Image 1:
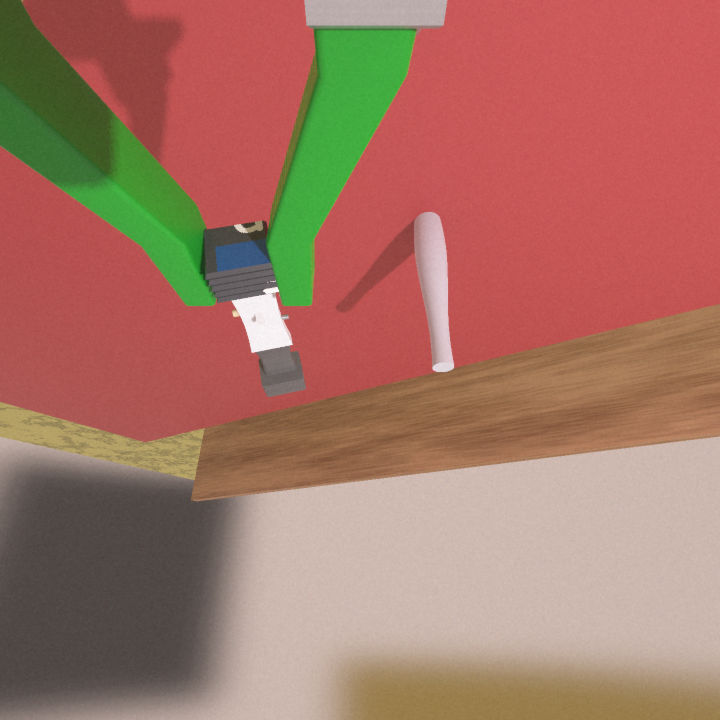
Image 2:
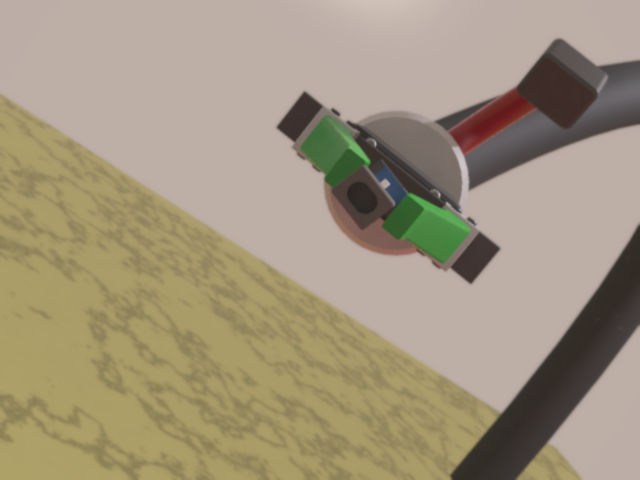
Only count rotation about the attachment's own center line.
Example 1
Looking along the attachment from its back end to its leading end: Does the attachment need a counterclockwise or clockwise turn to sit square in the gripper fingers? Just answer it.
Clockwise
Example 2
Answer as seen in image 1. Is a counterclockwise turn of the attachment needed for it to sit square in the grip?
No
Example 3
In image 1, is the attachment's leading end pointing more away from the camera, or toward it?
Away
